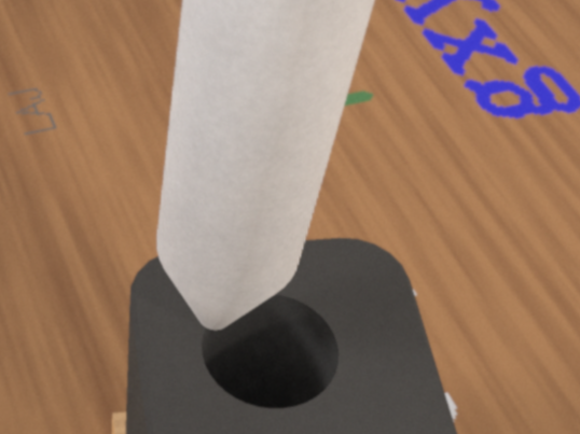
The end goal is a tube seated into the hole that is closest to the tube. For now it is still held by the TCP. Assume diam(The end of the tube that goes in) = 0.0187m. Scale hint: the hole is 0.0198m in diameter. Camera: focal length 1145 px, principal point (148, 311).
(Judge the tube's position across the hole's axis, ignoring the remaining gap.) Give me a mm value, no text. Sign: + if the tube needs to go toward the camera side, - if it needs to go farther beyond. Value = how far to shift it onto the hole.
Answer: 1
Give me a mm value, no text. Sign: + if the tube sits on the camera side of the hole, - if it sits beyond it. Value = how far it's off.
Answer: -1
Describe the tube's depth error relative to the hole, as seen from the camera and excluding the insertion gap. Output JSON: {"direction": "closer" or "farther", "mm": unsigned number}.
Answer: {"direction": "farther", "mm": 1}
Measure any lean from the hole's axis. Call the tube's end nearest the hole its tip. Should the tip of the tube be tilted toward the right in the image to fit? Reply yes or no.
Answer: yes
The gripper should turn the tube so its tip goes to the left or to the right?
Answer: So the tip goes to the right.
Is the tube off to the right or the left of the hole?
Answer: It's off to the left.
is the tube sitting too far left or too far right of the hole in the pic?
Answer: too far left
